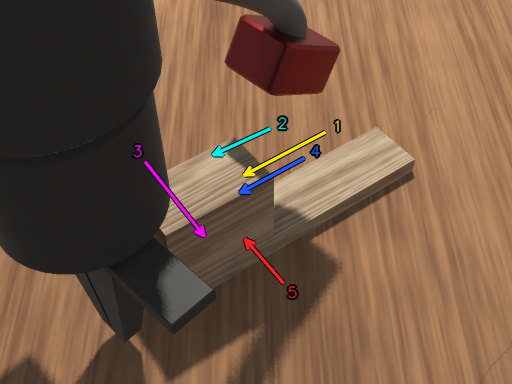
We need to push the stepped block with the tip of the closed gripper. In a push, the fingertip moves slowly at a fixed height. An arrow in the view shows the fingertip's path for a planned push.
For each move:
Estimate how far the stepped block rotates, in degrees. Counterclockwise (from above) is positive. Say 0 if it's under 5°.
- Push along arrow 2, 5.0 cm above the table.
11
